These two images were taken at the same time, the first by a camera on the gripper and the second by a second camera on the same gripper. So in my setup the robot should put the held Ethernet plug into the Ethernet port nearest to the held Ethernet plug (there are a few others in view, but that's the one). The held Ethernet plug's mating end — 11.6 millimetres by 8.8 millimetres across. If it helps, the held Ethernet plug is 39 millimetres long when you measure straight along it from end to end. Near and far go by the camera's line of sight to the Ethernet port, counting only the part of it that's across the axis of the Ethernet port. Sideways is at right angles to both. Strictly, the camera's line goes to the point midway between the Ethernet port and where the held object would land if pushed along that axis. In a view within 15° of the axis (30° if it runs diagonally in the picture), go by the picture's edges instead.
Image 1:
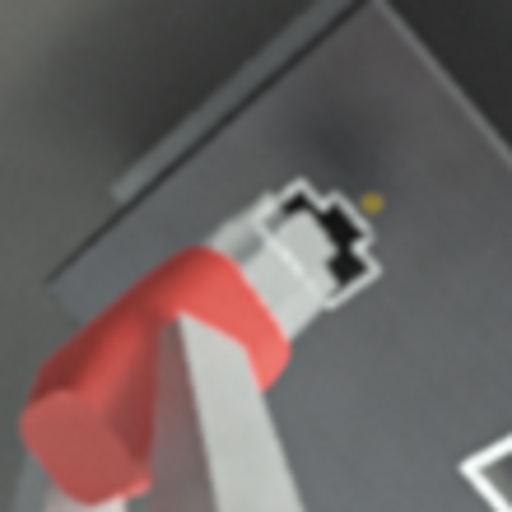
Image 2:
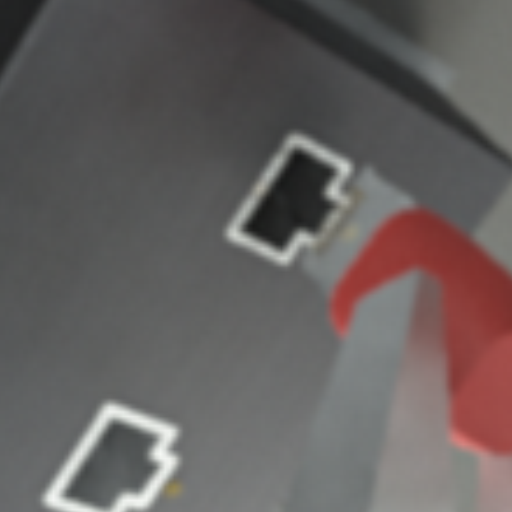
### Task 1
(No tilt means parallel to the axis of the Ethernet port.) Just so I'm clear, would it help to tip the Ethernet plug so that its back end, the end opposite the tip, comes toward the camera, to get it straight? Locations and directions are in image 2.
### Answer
No
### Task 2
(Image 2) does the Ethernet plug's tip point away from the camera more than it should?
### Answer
yes
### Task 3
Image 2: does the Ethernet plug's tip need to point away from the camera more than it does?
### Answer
no
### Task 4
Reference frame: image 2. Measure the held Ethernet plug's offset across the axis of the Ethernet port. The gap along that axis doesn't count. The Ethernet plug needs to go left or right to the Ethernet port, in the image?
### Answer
Left
